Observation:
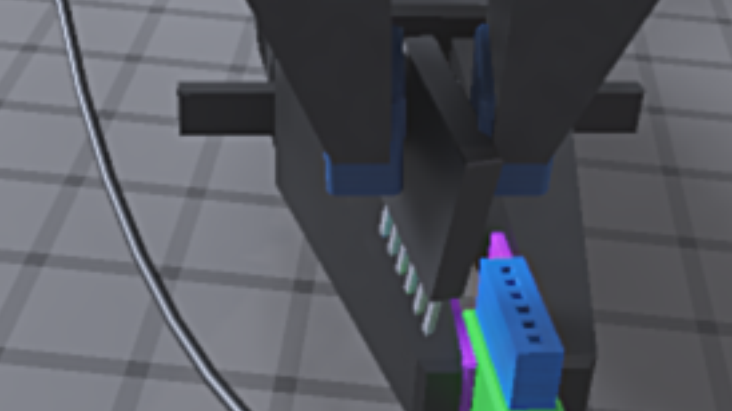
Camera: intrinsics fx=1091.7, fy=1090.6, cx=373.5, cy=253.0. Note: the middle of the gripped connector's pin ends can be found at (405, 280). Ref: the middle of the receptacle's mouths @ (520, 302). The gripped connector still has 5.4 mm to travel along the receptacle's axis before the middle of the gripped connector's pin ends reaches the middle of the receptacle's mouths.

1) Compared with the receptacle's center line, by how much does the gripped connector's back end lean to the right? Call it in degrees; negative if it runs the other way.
+7
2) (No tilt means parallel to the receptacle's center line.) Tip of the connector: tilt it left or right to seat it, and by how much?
Right by 7°
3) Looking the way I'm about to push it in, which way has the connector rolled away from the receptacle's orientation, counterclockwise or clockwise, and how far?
Counterclockwise, 14°.
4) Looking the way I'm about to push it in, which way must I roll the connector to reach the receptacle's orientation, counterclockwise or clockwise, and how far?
Clockwise, 14°.
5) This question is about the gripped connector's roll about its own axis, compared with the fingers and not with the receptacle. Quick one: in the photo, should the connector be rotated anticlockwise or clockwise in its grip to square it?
It should be rotated clockwise in its grip.
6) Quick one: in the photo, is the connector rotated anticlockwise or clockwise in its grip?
It's rotated anticlockwise in its grip.
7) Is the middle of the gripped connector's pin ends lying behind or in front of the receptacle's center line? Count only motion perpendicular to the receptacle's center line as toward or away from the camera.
In front
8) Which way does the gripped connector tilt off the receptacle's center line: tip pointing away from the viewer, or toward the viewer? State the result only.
Away
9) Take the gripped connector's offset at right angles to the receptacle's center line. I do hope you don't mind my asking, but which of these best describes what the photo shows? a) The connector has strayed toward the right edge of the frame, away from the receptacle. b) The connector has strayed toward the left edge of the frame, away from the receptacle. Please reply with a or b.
b
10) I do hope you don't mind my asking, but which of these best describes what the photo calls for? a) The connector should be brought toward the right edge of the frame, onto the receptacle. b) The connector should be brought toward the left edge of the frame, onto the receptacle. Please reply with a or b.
a
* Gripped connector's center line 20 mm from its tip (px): (430, 173)
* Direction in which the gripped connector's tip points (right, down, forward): [-0.13, 0.66, 0.74]
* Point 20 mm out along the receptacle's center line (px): (537, 174)
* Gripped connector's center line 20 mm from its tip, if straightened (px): (414, 144)
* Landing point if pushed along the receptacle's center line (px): (403, 313)
